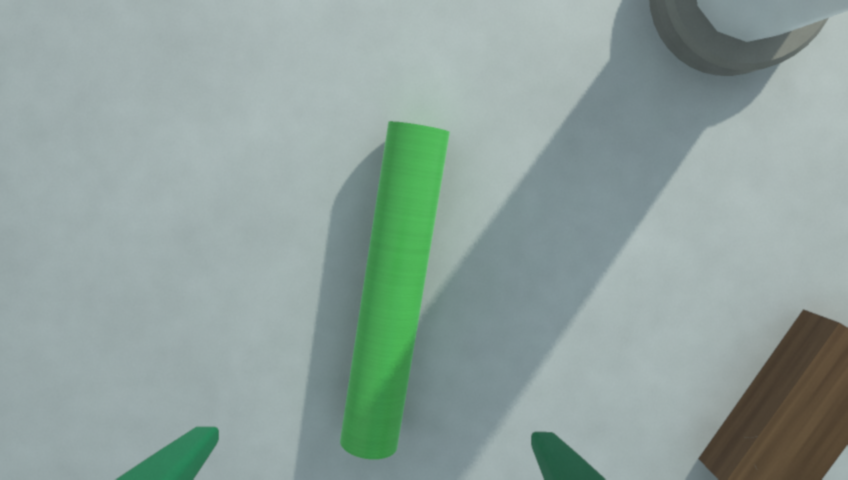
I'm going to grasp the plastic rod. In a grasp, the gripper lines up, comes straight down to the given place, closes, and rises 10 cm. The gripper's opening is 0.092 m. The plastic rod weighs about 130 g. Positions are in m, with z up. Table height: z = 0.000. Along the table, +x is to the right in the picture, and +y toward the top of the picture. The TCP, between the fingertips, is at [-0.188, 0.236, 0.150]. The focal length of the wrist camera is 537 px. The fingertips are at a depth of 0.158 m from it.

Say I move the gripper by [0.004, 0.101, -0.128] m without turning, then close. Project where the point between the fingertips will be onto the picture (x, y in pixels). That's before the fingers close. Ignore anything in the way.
[399, 122]

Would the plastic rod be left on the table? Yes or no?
Yes

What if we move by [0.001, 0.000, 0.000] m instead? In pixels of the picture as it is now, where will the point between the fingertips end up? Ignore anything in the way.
[377, 437]

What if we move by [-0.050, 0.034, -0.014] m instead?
[217, 311]
